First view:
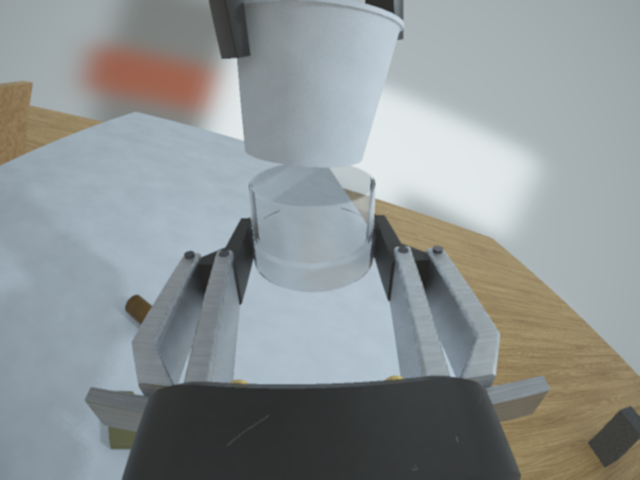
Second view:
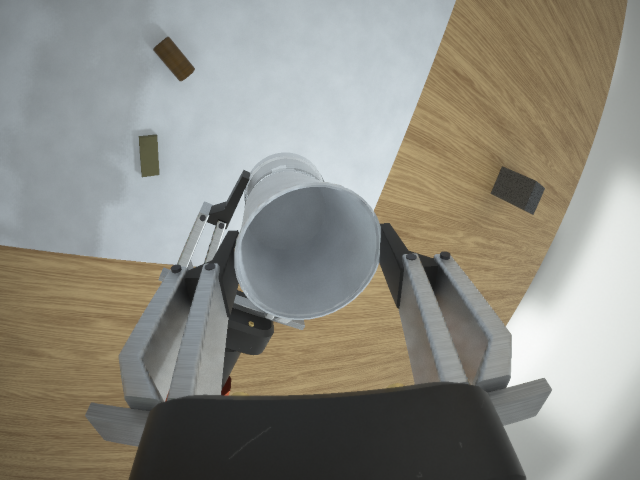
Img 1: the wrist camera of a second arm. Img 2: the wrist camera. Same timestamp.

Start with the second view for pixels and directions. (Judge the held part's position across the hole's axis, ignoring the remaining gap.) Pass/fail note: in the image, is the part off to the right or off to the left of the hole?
Off to the left
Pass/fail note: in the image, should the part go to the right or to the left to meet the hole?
To the right
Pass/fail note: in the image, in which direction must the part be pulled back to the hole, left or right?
Right
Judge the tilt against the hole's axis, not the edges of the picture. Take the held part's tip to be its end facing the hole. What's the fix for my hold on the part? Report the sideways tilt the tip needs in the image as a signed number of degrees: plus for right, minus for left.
8°
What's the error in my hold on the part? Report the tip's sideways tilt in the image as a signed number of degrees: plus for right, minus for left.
-8°
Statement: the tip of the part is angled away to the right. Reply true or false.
false
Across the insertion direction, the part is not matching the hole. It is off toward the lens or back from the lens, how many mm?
Toward the lens, 4 mm.
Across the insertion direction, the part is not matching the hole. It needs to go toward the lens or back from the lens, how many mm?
Back from the lens, 4 mm.
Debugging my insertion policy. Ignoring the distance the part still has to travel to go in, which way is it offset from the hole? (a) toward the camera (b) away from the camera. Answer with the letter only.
a
